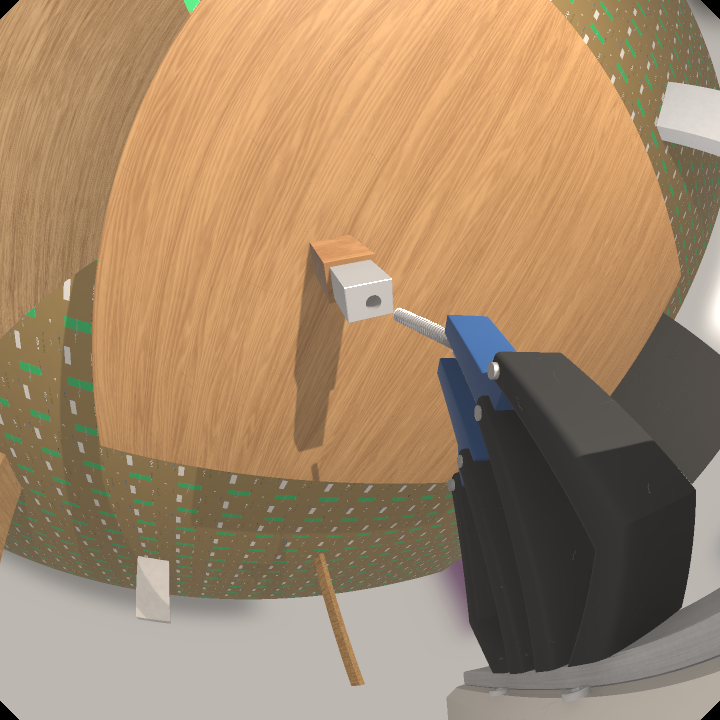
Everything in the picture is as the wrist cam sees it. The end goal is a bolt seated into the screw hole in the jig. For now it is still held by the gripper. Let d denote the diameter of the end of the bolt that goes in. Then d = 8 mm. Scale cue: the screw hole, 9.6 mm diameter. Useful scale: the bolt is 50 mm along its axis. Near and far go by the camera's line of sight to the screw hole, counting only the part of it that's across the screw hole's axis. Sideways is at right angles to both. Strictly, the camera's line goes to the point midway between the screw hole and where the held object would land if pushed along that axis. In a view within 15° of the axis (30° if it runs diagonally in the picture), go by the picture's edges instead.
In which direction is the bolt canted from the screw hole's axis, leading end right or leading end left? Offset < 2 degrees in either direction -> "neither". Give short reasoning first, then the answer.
Leading end at [397, 314]
30 mm back along its center line: [439, 334]
If it were straight, that would be at [422, 342]
The difference has a component of 19.0 px right
At about 2.09 px/mm, that's 19.0 / 2.09 = 9.1 mm
Its back end leans asin(9.1 / 30) = 18° that way, so its leading end points left
=> Left
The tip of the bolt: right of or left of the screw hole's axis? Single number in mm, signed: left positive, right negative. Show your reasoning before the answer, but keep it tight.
Leading end at [397, 314], screw hole at [373, 302]
Gap along the axis ≈ 18.7 mm
Pushed straight in, it lands at [385, 300]
Its miss has a component of 10.5 px right
Scale that way ≈ 1.69 px/mm
Offset = 10.5 / 1.69 = 6.2 mm
=> -6.2
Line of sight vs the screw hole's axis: 31 degrees
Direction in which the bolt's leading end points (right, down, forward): [-0.59, -0.42, 0.69]
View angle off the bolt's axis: 48 degrees
